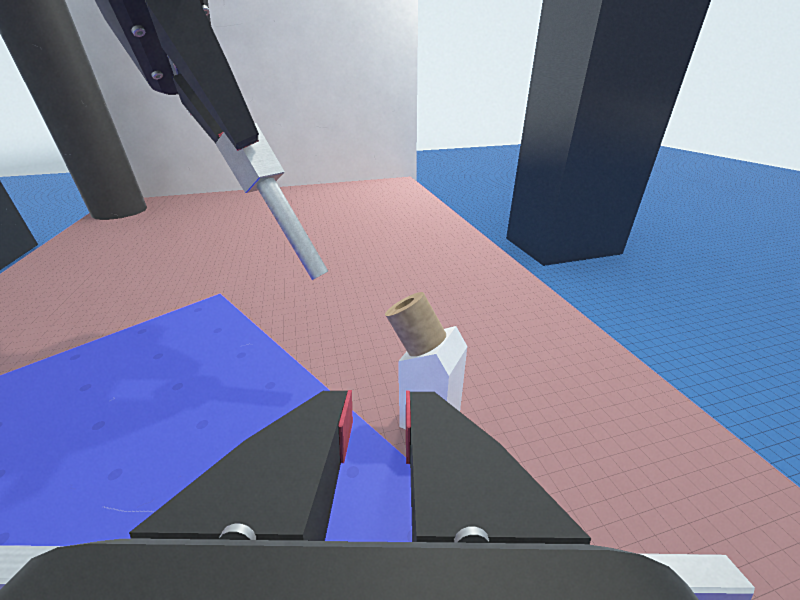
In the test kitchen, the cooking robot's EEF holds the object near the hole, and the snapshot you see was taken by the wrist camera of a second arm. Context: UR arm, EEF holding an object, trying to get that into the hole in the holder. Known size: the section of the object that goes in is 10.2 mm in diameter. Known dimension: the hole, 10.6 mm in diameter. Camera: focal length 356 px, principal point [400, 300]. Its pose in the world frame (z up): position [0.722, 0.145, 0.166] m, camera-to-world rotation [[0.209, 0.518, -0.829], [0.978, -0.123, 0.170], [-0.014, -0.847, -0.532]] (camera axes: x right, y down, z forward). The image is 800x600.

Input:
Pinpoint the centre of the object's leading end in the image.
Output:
[320, 275]
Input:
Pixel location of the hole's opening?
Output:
[404, 303]
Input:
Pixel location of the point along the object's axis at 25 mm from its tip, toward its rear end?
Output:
[296, 235]
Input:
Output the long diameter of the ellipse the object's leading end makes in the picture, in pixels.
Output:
19
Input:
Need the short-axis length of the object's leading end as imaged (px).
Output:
0
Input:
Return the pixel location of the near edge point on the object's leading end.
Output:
[319, 276]
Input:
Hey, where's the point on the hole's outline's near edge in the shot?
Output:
[406, 305]
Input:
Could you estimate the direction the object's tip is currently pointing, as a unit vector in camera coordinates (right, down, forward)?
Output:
[0.48, 0.86, 0.15]
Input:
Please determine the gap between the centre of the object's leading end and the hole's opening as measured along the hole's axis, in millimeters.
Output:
29.9
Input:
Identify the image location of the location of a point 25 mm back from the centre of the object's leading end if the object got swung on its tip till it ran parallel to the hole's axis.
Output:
[295, 235]
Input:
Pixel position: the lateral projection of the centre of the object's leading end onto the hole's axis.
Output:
[372, 249]
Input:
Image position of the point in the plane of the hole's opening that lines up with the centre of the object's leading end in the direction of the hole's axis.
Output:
[348, 321]
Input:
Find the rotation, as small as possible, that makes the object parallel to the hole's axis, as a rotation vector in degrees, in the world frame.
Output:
[0, 3, 2]
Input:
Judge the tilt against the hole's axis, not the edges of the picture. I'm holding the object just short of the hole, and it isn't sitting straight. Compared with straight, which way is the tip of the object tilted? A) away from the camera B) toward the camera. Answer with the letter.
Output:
B
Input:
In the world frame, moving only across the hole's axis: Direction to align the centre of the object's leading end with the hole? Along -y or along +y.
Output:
+y
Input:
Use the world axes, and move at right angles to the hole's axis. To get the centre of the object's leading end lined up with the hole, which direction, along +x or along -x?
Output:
+x
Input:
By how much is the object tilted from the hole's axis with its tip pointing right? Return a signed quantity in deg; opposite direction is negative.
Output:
-1
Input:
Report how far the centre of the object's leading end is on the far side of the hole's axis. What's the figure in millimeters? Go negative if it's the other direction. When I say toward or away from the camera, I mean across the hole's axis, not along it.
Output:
33.8
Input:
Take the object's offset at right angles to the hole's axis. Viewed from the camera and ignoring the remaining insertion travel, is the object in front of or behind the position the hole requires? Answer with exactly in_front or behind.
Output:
behind
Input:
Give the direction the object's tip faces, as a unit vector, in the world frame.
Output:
[0.42, 0.39, -0.82]
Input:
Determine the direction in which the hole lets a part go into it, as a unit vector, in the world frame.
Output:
[0.36, 0.41, -0.84]
